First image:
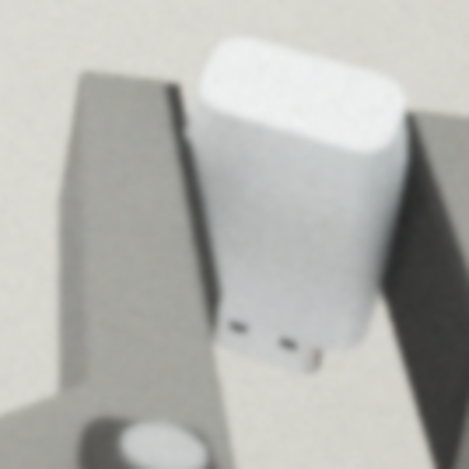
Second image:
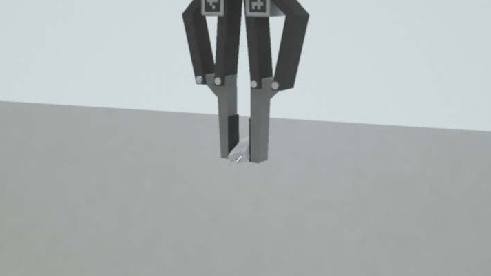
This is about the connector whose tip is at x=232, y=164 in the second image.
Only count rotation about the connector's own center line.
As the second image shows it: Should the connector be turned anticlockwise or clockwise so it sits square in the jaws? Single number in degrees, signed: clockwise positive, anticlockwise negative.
19.2
